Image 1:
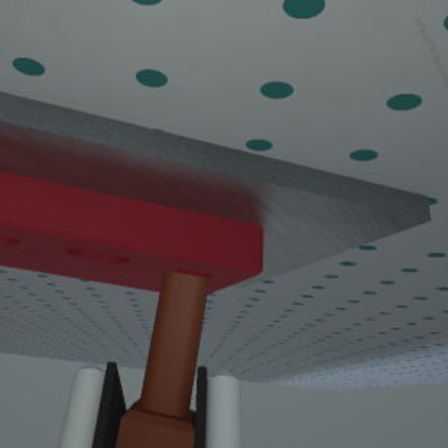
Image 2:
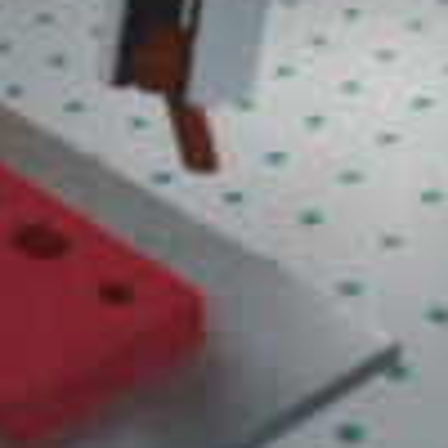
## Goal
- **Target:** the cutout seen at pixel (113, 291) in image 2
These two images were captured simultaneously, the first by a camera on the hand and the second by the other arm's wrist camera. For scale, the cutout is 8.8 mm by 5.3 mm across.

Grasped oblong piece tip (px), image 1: (186, 275)
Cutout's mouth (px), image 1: (194, 273)
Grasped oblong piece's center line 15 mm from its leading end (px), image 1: (170, 371)
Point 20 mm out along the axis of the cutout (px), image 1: (186, 367)
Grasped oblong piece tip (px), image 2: (201, 166)
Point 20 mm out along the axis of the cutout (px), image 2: (102, 201)
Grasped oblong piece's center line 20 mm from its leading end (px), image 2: (179, 85)
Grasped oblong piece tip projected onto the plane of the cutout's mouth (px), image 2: (203, 199)
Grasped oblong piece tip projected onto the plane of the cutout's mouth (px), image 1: (190, 230)

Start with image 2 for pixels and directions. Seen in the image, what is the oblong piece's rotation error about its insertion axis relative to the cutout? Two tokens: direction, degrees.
anticlockwise 21.1

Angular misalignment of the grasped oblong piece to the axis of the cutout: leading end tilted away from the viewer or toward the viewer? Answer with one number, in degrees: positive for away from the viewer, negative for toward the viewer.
+5.5

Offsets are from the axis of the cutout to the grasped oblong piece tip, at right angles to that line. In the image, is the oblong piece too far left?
No

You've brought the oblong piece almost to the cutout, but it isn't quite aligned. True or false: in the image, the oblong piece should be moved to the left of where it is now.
True

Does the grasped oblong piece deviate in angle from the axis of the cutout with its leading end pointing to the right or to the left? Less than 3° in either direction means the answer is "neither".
Right

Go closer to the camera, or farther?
Closer.

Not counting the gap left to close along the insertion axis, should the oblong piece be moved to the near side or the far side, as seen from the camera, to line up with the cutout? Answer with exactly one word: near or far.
near

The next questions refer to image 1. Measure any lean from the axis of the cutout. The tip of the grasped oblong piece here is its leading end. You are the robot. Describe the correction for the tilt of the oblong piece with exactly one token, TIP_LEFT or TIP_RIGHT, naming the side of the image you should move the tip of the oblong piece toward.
TIP_LEFT

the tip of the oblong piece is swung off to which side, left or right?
right
